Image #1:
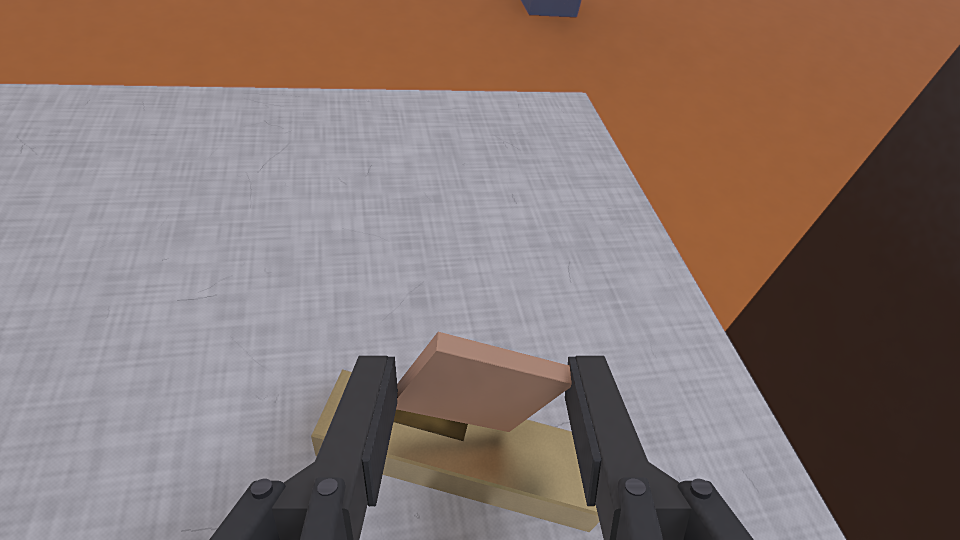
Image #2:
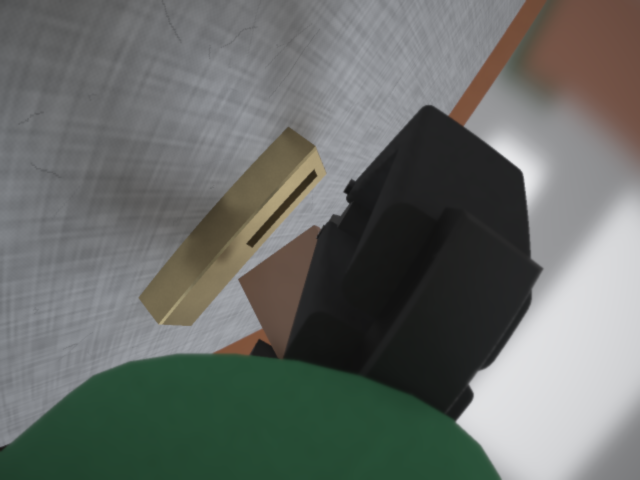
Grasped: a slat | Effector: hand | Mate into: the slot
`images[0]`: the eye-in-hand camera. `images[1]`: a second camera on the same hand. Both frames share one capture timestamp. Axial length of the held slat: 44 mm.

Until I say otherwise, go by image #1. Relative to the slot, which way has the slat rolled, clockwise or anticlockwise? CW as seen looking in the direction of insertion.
anticlockwise
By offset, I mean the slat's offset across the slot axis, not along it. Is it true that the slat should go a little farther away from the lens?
Yes
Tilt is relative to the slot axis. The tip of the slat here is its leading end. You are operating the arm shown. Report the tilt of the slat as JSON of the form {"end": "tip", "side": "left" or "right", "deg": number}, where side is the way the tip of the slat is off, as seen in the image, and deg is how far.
{"end": "tip", "side": "left", "deg": 18}
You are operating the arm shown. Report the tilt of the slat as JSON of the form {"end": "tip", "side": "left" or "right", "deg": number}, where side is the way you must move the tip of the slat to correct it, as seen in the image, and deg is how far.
{"end": "tip", "side": "right", "deg": 18}
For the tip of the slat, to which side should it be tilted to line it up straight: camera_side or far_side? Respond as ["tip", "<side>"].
["tip", "camera_side"]
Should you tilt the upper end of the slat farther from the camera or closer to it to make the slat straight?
farther
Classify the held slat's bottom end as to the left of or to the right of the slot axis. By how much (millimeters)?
right, 17 mm
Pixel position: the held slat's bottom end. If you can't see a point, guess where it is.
(451, 412)
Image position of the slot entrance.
(405, 414)
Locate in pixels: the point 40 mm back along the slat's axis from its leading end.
(503, 363)
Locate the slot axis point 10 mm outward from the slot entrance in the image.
(405, 401)
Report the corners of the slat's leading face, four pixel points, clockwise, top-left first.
(391, 390), (508, 415), (508, 432), (389, 408)
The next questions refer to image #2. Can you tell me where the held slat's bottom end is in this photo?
(277, 253)
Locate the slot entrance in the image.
(282, 208)
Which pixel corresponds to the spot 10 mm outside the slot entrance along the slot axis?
(297, 221)
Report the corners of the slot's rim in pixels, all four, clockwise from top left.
(314, 168), (317, 175), (252, 247), (245, 243)
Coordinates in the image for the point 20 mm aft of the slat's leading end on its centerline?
(297, 291)
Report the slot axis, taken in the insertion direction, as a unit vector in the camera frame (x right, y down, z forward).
[-0.72, -0.63, 0.29]
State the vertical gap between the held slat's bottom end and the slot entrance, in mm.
14 mm
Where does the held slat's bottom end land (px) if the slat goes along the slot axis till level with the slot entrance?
(257, 235)
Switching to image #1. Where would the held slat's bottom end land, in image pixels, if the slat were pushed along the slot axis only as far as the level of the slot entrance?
(448, 429)
